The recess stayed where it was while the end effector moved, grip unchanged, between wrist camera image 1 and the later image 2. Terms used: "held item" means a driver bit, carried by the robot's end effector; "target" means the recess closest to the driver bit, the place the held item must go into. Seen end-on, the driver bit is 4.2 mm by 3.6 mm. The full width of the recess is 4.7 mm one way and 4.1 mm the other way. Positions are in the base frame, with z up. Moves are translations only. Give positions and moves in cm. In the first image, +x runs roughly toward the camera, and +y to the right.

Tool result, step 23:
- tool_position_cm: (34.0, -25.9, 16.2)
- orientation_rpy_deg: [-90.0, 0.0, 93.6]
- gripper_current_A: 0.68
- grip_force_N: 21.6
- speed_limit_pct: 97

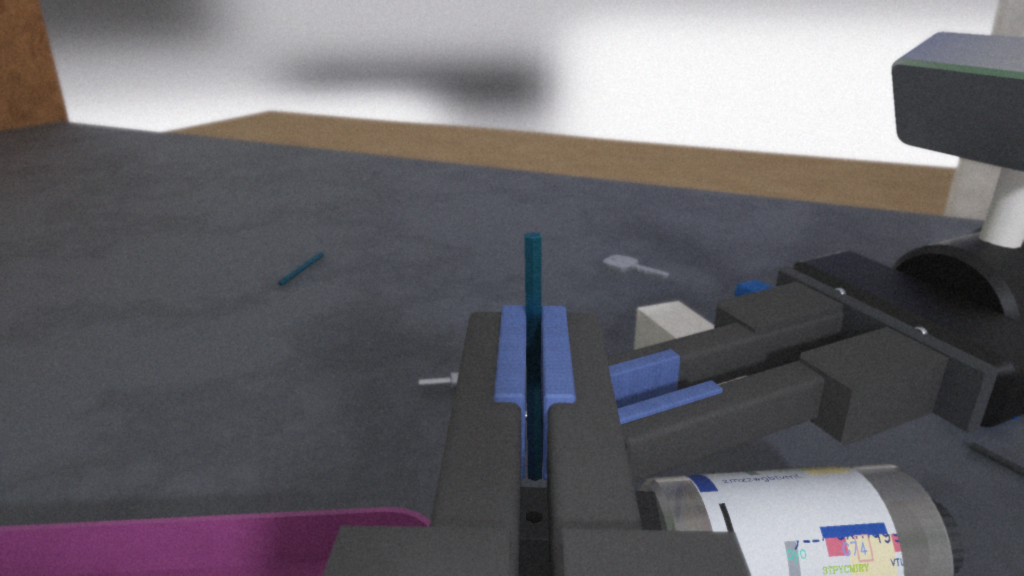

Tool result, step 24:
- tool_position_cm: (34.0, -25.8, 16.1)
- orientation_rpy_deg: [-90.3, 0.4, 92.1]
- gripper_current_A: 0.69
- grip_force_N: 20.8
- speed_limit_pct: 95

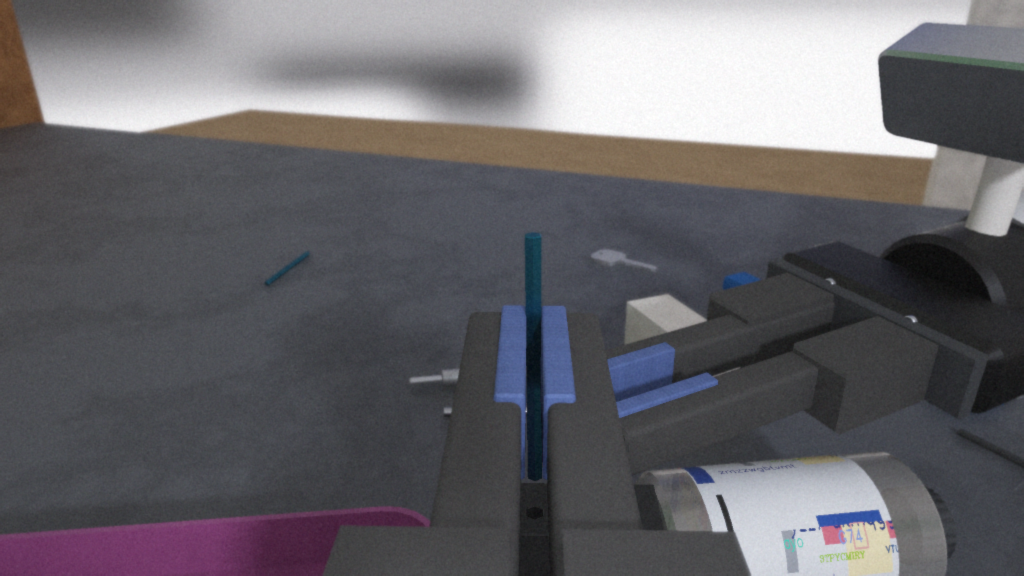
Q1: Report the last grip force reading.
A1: 20.8 N

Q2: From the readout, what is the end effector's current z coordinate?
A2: 16.1 cm

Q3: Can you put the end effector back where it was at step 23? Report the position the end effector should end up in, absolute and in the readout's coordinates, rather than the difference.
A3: (34.0, -25.9, 16.2)
